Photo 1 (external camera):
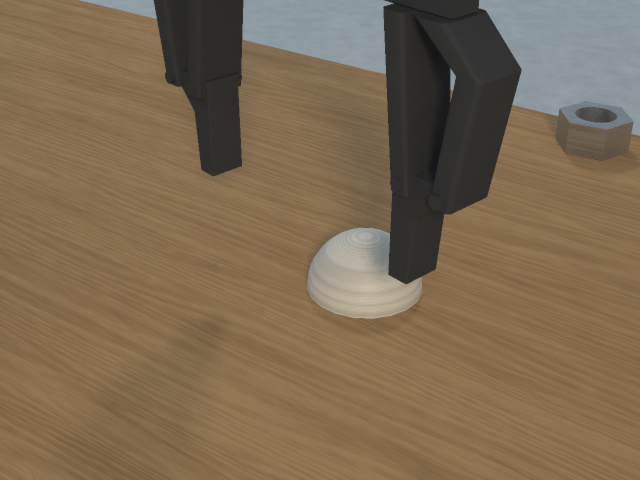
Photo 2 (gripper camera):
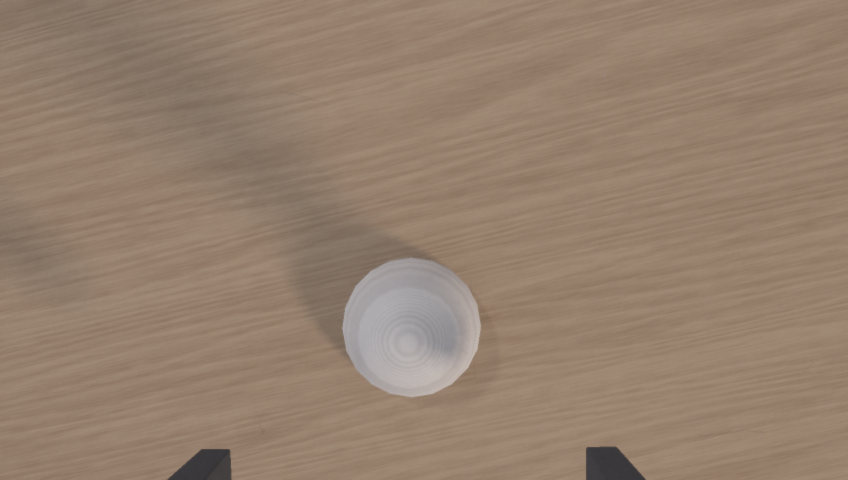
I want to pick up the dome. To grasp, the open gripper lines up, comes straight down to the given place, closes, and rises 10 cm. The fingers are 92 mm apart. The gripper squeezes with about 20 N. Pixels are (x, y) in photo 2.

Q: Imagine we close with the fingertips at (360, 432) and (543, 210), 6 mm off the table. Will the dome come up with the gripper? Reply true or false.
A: true
